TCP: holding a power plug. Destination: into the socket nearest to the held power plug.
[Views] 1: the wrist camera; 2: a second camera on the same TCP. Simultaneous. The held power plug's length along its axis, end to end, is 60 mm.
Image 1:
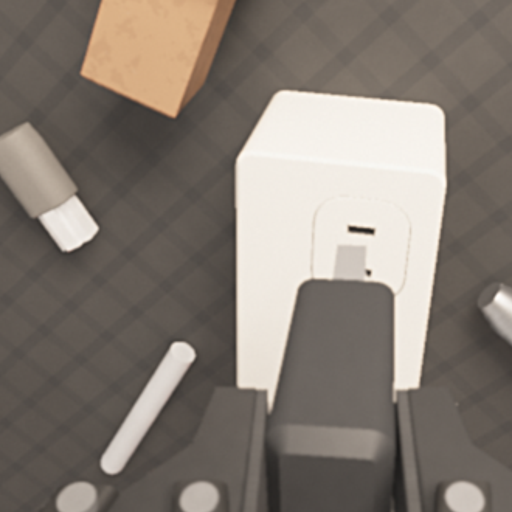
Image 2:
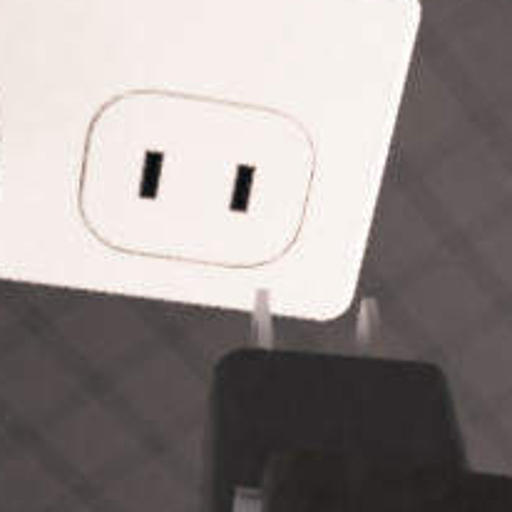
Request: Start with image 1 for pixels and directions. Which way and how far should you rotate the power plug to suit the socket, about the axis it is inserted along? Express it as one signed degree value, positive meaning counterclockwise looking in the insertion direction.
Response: -3°

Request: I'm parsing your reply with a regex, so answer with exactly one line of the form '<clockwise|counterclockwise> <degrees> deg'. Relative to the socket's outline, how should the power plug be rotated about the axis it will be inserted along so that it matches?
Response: clockwise 3 deg

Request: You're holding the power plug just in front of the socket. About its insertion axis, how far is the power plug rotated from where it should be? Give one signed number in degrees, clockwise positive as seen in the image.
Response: -3°

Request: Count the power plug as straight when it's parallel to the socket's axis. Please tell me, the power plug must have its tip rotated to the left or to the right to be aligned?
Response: To the right.

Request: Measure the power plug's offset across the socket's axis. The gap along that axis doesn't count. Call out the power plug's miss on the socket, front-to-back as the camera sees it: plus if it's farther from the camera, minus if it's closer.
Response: -14.1 mm
